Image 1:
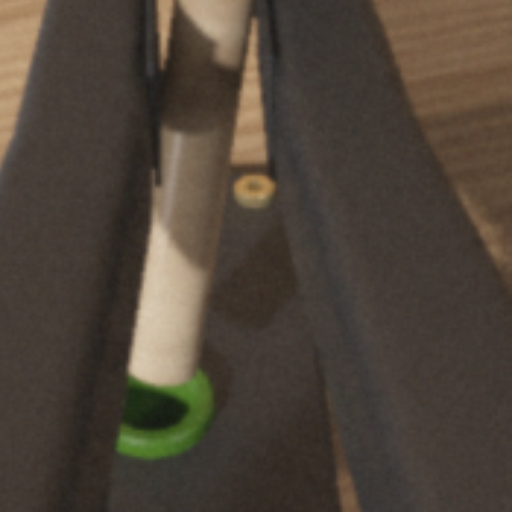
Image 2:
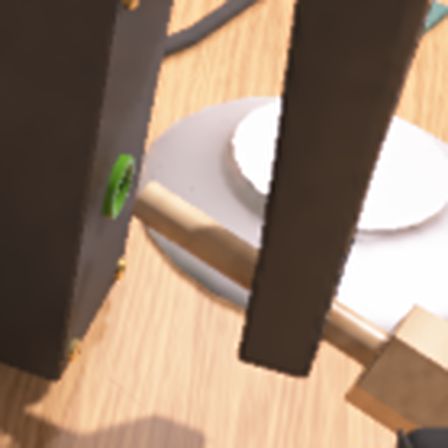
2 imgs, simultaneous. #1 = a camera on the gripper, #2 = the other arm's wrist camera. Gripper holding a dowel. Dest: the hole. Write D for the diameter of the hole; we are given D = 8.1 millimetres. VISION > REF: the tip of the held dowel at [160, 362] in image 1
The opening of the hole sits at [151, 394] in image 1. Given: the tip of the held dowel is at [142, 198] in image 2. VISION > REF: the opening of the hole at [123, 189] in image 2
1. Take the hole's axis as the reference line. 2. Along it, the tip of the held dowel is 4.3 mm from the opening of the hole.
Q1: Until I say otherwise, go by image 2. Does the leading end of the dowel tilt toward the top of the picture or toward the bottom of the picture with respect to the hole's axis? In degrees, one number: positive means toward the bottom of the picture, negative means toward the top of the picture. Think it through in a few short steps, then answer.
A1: Leading end at [142, 198]
50 mm back along its center line: [364, 342]
If it were straight, that would be at [399, 279]
The difference has a component of 70.9 px toward the bottom of the picture
At about 5.56 px/mm, that's 70.9 / 5.56 = 12.8 mm
Its tail end leans asin(12.8 / 50) = 15° that way, so its leading end points toward the top of the picture
Final answer: -15
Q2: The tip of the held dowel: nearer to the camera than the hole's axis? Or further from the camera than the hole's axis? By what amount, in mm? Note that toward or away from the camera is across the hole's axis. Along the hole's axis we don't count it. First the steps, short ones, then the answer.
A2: Image 2: leading end at [142, 198], hole at [123, 189]
Image 1: leading end at [160, 362], hole at [151, 394]
Let g be the gap along the axis, d the offset away from image 2's camera, and s the offset downward in image 2
s ≈ 0.7 mm
In image 2 it looks 4.1 mm out along the axis: 0.98 g + 0.19 d = 4.1
In image 1 it looks 1.1 mm across the axis (right is positive): -0.75 d + 0.66 s = 1.1
Solving: g = 4.3 mm, d = -0.9 mm
Final answer: Nearer, 0.9 mm
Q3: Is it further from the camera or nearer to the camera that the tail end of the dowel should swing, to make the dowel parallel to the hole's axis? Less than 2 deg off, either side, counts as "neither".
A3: Further
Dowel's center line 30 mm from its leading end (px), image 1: [201, 88]
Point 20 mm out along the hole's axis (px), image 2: [221, 219]
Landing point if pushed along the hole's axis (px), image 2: [121, 192]
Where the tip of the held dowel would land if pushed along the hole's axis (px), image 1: [162, 394]
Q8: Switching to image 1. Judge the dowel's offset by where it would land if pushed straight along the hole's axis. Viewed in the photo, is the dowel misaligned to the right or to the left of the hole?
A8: Right
